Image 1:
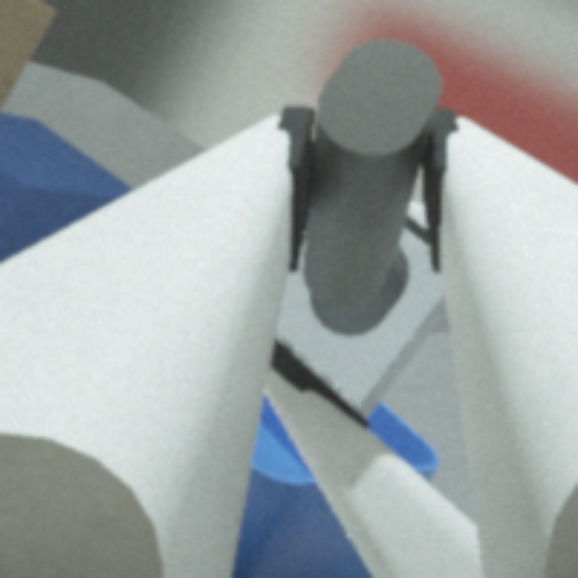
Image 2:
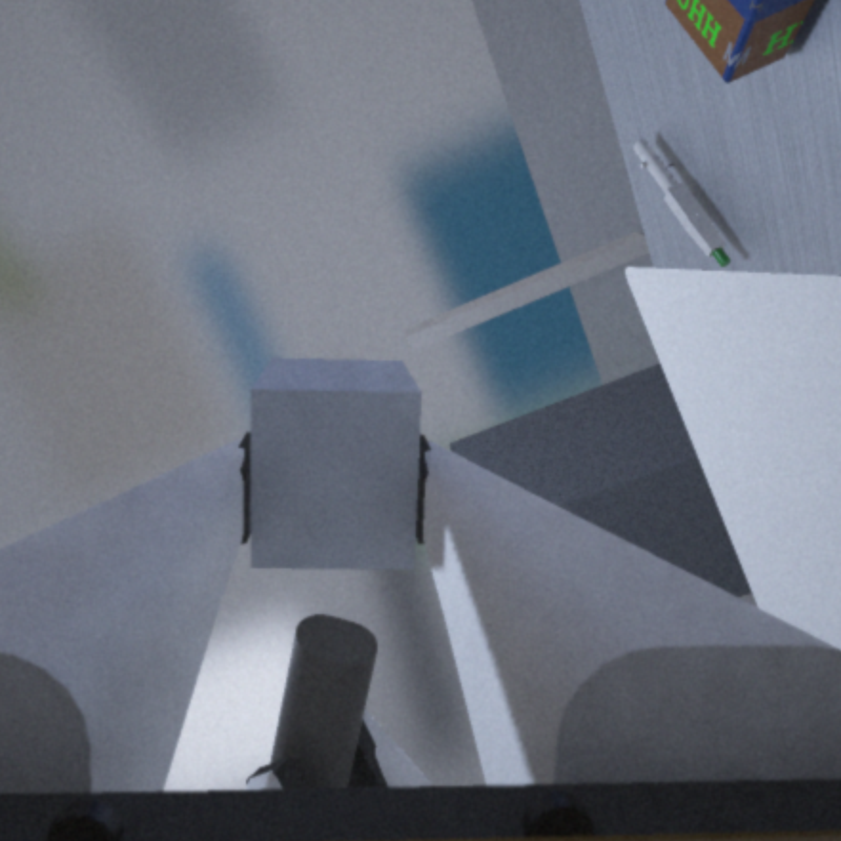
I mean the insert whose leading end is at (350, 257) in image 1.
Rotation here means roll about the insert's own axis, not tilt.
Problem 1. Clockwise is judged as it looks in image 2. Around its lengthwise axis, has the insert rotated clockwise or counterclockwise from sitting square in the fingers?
Counterclockwise
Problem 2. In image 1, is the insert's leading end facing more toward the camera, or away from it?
Away
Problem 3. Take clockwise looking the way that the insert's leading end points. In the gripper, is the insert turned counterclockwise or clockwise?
Clockwise
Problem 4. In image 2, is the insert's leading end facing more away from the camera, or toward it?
Toward
